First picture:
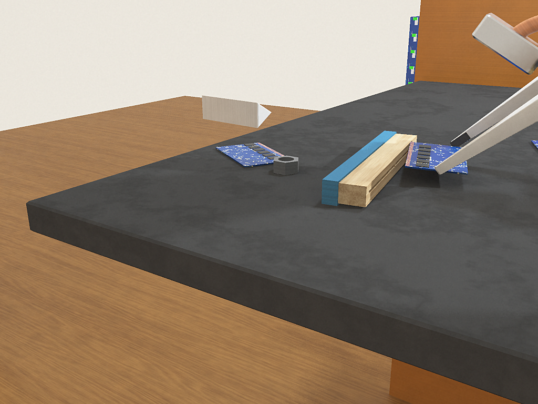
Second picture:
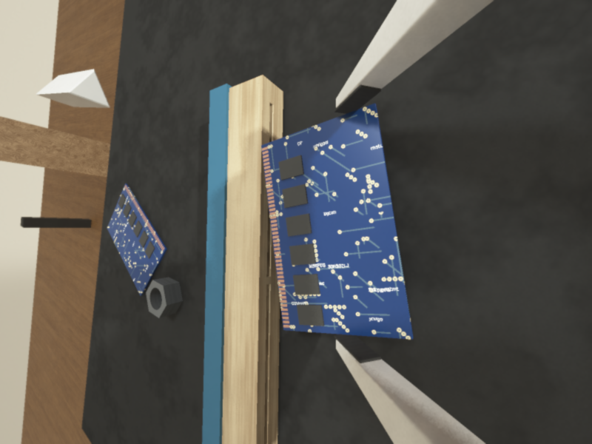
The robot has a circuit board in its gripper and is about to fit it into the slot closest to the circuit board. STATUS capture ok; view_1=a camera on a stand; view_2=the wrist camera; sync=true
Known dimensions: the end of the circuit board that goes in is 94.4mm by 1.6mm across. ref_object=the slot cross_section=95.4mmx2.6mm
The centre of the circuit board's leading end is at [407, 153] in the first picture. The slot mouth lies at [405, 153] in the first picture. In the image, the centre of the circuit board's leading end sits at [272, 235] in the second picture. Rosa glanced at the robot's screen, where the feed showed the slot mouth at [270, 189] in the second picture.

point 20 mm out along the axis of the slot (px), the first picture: [424, 155]
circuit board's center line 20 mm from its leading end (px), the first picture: [427, 155]
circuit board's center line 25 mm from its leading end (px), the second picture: [317, 228]
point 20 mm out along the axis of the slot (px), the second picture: [301, 186]
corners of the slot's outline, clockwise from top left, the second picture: [270, 105], [273, 107], [270, 273], [267, 274]
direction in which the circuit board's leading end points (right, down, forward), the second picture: [-0.87, 0.15, 0.48]
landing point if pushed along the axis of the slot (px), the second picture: [261, 234]
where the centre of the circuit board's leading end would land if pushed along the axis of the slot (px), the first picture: [400, 153]
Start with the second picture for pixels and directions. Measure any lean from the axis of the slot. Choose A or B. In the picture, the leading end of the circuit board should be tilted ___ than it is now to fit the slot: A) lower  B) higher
B
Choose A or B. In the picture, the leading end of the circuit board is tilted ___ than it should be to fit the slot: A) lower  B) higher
A
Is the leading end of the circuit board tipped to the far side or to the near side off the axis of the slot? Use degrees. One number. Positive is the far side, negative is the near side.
-3
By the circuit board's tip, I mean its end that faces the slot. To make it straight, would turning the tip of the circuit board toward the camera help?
No
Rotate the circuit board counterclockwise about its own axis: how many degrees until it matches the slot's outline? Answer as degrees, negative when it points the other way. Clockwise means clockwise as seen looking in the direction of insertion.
-1
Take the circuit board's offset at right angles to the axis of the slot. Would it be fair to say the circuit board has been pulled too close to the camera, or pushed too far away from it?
pulled
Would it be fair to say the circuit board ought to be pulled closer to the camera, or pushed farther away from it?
pushed
